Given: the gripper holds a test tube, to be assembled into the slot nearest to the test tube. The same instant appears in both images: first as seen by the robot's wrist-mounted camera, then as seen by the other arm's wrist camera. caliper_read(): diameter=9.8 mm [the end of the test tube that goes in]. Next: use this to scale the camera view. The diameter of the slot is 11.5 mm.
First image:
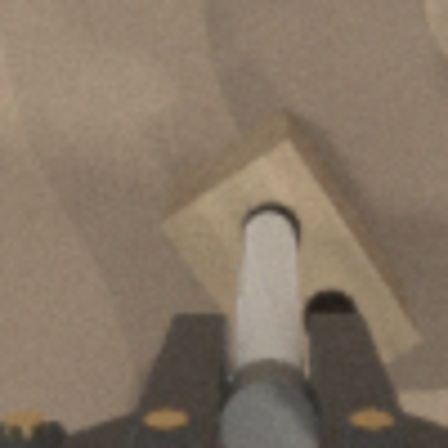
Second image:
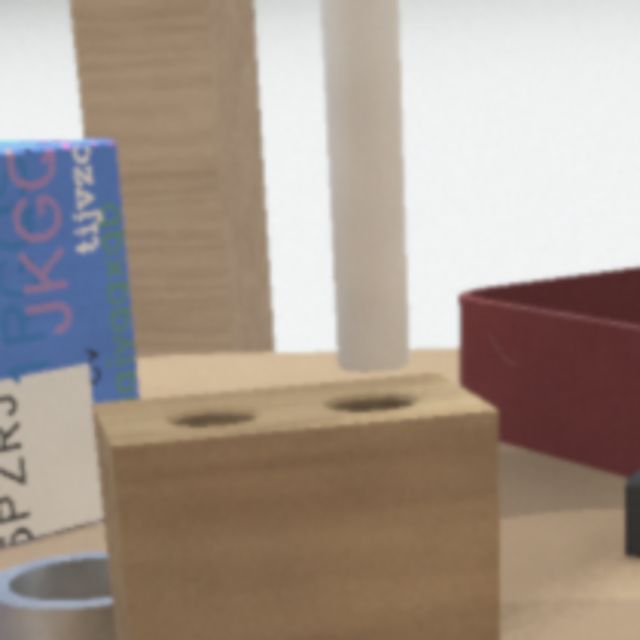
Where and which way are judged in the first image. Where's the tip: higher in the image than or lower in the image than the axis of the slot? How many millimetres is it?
higher, 0.3 mm
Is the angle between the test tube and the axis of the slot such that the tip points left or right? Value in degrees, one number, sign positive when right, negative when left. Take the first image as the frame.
0
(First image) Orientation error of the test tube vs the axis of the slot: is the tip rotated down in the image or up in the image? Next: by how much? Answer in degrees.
0 degrees
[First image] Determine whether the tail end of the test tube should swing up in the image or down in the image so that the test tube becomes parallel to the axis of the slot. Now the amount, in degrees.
0 degrees
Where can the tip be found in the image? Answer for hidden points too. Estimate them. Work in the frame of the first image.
(268, 236)
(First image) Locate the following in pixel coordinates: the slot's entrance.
(272, 232)
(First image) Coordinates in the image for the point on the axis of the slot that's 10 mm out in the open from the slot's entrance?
(272, 245)
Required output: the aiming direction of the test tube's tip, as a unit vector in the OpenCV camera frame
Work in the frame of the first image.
[0.00, -0.34, 0.94]
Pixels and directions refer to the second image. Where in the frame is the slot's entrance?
(371, 402)
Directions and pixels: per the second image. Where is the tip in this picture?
(374, 366)
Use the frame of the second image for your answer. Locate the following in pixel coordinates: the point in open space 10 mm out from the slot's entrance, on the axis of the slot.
(368, 325)
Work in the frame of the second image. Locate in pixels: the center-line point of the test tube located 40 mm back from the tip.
(361, 37)
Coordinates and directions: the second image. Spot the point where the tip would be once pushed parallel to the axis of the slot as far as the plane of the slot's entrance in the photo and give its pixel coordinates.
(375, 401)
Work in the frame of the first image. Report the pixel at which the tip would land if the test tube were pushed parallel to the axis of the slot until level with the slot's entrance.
(268, 230)
